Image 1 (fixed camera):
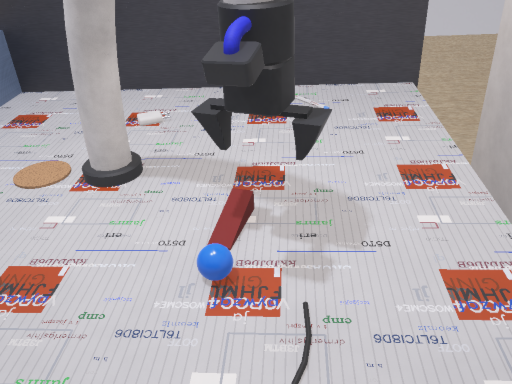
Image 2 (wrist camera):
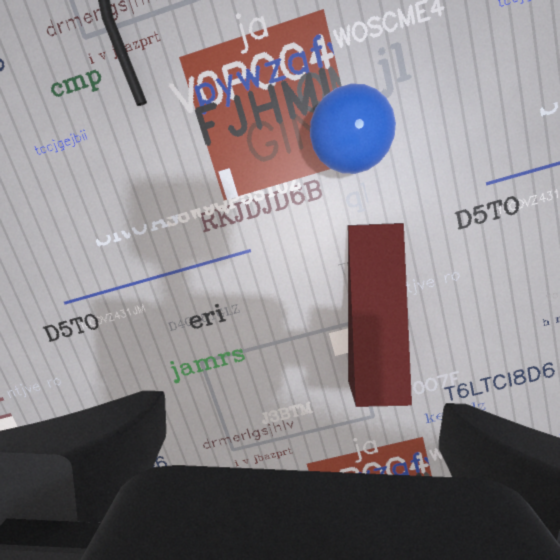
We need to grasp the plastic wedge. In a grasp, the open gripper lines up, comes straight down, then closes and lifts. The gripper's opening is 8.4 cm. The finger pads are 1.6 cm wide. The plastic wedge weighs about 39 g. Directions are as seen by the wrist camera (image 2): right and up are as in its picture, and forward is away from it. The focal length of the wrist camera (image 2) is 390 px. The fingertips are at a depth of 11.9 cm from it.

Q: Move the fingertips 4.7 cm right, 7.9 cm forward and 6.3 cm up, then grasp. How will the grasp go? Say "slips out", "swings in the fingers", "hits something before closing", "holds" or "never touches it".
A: never touches it

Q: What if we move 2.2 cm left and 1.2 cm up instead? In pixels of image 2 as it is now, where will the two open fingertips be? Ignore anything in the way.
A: (93, 375) and (367, 387)

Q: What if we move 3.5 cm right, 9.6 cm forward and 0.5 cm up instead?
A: (280, 345) and (433, 351)

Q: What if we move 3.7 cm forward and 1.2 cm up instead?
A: (192, 351) and (402, 359)

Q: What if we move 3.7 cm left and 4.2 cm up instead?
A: (45, 276) and (318, 286)
